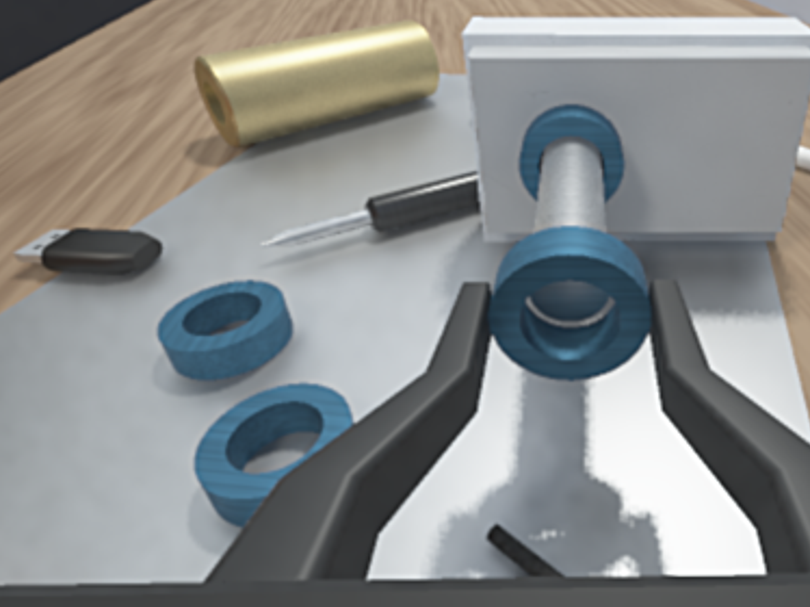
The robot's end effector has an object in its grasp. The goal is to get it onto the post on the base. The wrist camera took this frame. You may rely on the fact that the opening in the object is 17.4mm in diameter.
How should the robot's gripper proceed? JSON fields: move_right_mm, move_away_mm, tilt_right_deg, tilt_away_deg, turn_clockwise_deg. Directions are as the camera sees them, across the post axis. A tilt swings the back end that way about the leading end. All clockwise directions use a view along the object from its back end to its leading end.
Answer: {"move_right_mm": -0.3, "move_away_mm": 0.9, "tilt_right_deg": 0, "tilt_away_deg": 0, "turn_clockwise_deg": 0}
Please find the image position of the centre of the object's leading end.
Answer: [570, 289]
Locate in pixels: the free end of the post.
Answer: [569, 290]
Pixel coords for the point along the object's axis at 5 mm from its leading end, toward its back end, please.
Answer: [570, 306]
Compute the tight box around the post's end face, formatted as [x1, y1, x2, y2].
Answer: [527, 255, 610, 322]
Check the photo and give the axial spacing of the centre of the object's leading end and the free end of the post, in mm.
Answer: 1 mm
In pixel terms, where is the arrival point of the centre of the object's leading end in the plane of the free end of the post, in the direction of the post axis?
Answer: [570, 286]
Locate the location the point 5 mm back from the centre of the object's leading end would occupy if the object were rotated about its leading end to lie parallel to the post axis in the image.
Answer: [570, 306]
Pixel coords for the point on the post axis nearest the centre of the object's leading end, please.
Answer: [569, 293]
